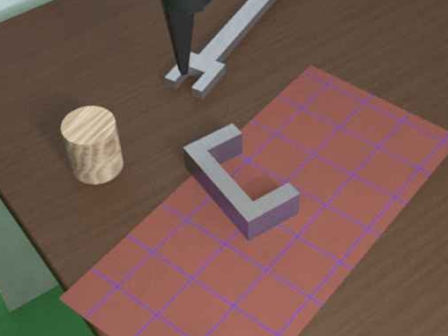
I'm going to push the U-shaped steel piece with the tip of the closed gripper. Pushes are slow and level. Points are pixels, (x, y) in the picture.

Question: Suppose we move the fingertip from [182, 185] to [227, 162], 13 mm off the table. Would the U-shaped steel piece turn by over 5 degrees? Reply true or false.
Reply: true
